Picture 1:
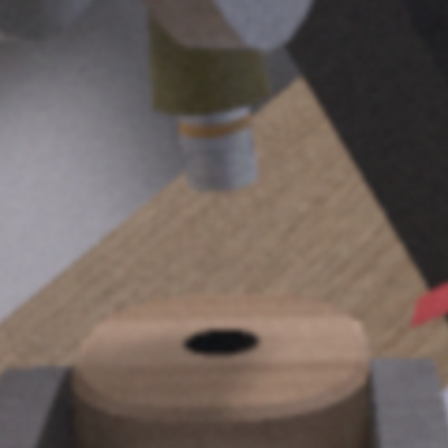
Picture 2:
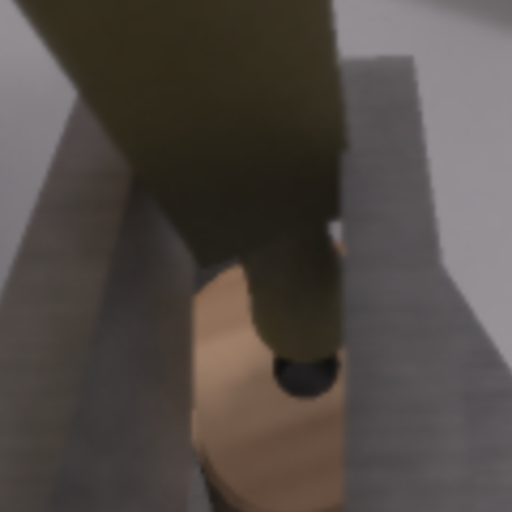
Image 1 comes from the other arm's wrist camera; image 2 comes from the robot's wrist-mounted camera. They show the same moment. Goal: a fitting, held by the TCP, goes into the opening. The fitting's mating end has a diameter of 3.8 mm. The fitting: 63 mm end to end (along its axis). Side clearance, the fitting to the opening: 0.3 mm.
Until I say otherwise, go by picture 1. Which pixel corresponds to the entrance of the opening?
(221, 341)

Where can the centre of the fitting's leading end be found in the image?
(222, 181)

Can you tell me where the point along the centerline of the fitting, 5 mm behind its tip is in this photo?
(210, 92)

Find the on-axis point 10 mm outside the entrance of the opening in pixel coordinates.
(214, 171)

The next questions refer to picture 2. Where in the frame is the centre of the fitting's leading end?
(315, 328)

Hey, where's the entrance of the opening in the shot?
(306, 365)

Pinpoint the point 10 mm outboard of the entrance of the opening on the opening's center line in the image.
(299, 306)

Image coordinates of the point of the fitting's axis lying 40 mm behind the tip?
(211, 48)

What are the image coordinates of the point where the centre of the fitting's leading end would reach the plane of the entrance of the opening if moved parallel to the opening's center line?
(321, 385)

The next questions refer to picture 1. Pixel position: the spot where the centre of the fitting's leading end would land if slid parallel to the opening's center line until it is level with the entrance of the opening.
(229, 352)

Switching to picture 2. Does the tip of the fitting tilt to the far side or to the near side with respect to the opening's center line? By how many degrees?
Far side, 4 degrees

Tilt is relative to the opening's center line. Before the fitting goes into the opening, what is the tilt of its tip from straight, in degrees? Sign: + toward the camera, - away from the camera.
-4°

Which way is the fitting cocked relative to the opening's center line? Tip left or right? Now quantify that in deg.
Right, 4 degrees

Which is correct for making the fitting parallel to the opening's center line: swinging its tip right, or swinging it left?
Left

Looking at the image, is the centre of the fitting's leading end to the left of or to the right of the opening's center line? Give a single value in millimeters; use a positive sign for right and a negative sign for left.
1

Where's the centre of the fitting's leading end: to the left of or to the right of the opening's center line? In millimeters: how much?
Right, 1 mm

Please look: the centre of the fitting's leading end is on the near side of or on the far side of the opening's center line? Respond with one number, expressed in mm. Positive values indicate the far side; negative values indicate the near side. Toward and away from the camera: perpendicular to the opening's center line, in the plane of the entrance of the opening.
-1

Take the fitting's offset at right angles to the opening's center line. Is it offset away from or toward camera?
Toward
